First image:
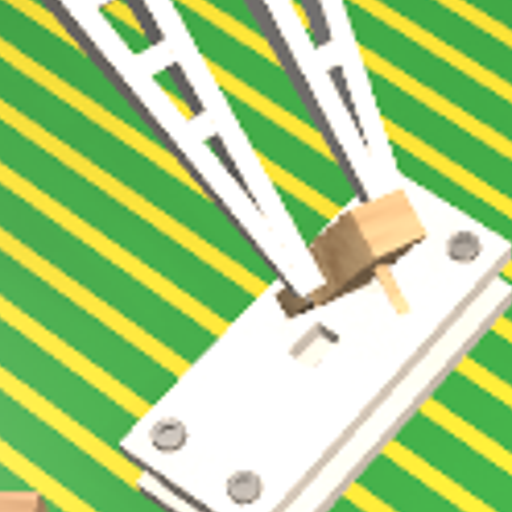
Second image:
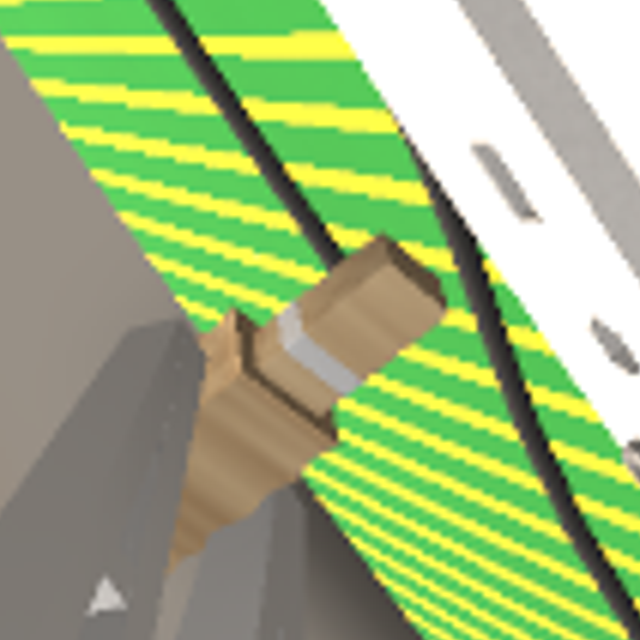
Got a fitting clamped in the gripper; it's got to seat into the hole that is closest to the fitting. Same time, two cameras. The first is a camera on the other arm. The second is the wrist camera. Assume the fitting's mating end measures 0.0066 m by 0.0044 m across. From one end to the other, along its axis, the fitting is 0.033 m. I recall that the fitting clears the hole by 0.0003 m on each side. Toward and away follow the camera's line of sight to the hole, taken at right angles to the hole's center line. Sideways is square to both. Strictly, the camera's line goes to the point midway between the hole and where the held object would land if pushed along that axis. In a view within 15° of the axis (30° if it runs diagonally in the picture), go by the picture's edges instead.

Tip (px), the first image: (297, 300)
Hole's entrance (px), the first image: (314, 344)
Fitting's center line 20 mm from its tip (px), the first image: (350, 255)
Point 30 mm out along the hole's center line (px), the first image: (289, 232)
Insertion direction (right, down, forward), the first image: [-0.02, 0.42, 0.91]
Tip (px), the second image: (416, 271)
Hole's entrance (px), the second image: (504, 183)
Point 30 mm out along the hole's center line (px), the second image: (179, 433)
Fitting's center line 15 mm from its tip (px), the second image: (263, 393)
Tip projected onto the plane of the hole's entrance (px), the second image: (520, 190)
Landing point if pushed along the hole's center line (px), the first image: (305, 334)

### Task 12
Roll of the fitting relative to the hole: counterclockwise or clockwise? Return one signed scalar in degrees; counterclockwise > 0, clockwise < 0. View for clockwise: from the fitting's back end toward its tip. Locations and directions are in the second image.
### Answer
-17

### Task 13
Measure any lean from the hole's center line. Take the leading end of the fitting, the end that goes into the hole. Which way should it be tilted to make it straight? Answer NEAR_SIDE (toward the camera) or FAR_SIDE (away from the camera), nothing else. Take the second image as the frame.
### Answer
FAR_SIDE

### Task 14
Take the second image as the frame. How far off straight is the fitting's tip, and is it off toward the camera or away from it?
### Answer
32°, toward the camera

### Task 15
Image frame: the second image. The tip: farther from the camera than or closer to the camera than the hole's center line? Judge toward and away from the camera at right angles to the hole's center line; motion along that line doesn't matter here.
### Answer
Closer

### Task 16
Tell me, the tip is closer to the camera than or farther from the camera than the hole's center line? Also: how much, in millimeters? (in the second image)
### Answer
2.0 mm closer

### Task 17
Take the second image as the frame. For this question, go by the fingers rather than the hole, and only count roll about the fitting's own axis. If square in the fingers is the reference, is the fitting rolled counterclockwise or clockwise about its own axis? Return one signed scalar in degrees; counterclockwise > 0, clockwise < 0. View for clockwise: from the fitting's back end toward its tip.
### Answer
-4

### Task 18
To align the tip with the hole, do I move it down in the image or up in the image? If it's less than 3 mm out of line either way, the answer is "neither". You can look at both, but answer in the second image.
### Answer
neither

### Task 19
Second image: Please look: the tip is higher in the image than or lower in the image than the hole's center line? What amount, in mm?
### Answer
1.1 mm lower
